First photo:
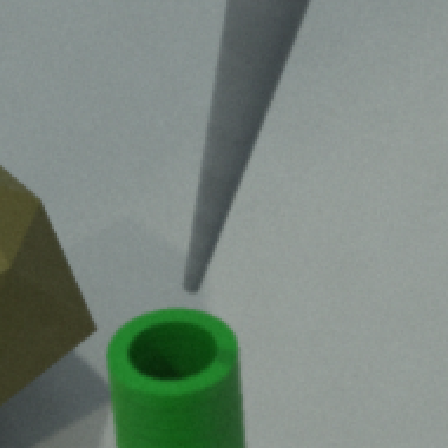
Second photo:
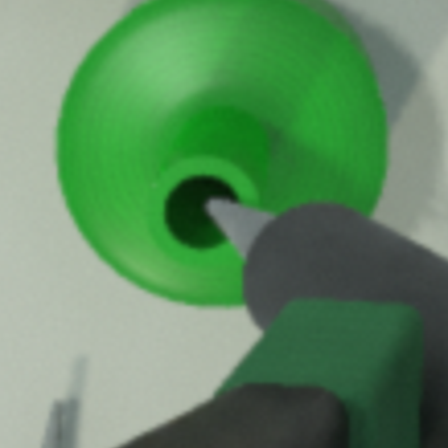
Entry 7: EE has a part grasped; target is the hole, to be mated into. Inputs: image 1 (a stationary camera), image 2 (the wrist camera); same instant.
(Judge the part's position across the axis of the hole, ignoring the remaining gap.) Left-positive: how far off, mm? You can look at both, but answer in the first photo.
-2.5 mm
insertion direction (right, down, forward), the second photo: [-0.13, -0.06, 0.99]
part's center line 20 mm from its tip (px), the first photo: (229, 145)
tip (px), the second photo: (215, 206)
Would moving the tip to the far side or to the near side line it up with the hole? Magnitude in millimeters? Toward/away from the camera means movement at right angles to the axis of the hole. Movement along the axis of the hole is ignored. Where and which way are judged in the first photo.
1.3 mm to the near side
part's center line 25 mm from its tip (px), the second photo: (262, 239)
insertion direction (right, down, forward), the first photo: [0.10, 0.76, 0.64]
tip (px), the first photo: (191, 287)
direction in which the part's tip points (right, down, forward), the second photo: [-0.38, -0.02, 0.93]
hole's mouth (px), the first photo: (172, 350)
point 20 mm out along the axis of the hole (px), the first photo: (159, 204)
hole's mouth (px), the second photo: (202, 212)
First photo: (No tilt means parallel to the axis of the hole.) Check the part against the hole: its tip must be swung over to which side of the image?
Right
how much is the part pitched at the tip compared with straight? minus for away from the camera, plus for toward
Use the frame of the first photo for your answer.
-4°
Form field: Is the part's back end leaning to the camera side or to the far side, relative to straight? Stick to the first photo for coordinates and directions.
The back end leans 4° to the camera side.
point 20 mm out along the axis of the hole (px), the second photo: (191, 245)
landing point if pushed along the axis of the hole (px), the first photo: (195, 340)
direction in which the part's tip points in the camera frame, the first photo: [-0.15, 0.72, 0.68]
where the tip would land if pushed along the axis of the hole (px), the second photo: (218, 195)
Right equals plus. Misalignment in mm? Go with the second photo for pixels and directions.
1.9 mm
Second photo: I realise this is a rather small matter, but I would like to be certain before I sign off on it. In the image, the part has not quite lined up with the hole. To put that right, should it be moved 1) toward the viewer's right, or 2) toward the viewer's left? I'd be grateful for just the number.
2
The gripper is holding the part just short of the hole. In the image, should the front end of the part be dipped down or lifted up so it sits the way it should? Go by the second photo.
up
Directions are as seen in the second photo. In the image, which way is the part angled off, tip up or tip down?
Tip down
